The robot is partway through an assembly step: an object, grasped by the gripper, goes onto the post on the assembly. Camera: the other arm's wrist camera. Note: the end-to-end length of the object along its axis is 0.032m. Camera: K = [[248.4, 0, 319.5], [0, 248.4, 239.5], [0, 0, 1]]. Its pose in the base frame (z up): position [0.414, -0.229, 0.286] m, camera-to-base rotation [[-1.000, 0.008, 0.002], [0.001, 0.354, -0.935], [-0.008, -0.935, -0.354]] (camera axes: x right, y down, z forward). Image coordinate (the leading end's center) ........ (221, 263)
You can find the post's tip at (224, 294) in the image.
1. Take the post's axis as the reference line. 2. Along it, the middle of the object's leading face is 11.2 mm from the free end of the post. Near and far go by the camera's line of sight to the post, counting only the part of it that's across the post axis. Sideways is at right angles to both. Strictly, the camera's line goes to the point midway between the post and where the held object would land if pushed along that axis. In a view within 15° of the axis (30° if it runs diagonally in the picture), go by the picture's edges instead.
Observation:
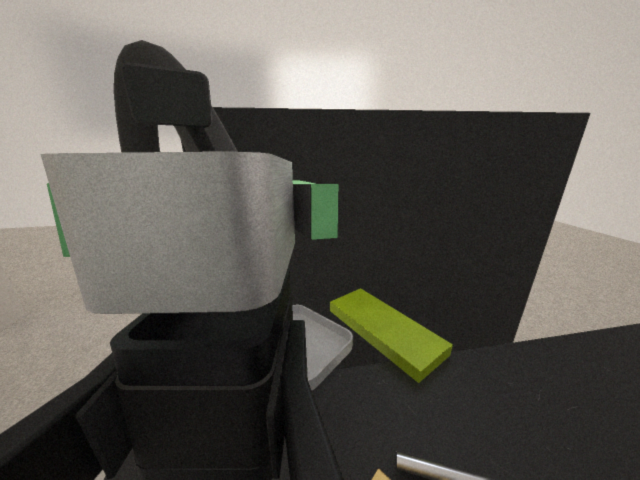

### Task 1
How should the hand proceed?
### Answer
It's lined up and straight, so slide it straight on.

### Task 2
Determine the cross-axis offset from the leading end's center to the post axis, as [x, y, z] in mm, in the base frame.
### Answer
[0.3, -0.2, 0.0]

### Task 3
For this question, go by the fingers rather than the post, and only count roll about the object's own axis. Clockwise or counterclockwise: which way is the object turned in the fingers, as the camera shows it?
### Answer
clockwise

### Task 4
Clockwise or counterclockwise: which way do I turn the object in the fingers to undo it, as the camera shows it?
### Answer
counterclockwise

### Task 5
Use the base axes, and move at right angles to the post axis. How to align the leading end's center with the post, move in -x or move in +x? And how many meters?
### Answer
0.000 m

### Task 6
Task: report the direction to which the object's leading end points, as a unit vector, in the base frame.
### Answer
[0.00, 0.09, -1.00]
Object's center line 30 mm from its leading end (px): (210, 166)
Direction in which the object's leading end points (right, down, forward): [0.01, 0.96, 0.26]
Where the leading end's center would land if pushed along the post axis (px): (225, 294)
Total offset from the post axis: 0.000 m
